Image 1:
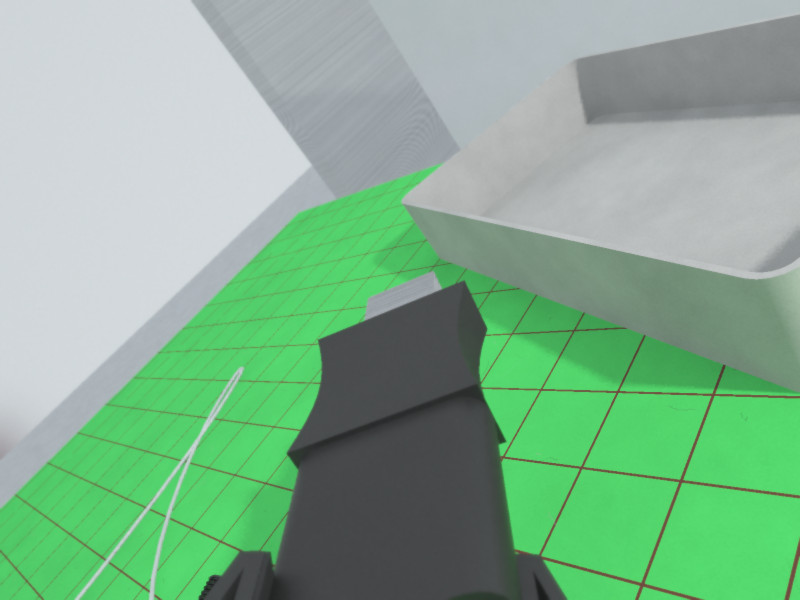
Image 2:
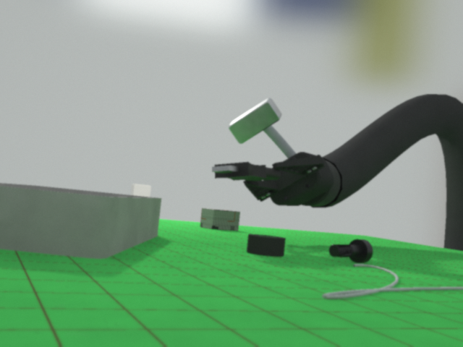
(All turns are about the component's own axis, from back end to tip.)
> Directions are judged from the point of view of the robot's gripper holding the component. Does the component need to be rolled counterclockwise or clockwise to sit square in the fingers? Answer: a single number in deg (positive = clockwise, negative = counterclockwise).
24
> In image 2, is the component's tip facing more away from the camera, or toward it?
toward
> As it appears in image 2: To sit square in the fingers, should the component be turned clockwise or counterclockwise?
counterclockwise
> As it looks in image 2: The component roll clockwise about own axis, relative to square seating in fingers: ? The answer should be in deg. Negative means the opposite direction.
24
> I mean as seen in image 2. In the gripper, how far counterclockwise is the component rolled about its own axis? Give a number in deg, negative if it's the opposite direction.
-24
